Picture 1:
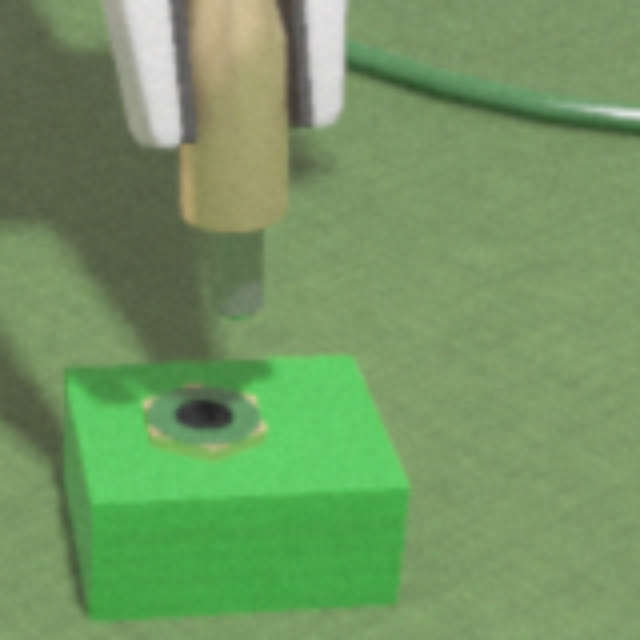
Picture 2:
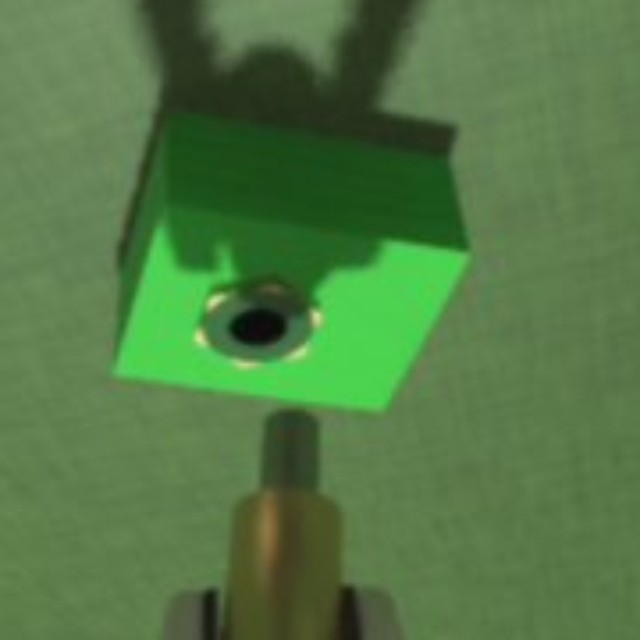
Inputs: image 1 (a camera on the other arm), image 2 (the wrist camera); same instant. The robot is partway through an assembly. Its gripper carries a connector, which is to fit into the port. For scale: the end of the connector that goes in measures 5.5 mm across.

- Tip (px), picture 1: [236, 309]
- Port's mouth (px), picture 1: [204, 415]
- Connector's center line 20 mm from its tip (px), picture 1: [232, 119]
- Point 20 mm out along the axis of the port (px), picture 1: [212, 233]
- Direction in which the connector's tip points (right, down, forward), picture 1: [0.03, 0.82, 0.56]
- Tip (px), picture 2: [292, 418]
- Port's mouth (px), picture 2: [257, 327]
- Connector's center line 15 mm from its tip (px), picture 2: [285, 555]
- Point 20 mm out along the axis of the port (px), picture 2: [263, 495]
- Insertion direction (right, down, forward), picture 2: [0.05, -0.65, 0.75]
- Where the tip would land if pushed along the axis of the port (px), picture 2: [286, 327]
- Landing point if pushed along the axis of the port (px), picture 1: [231, 411]

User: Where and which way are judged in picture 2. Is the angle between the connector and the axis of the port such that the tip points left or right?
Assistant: Right
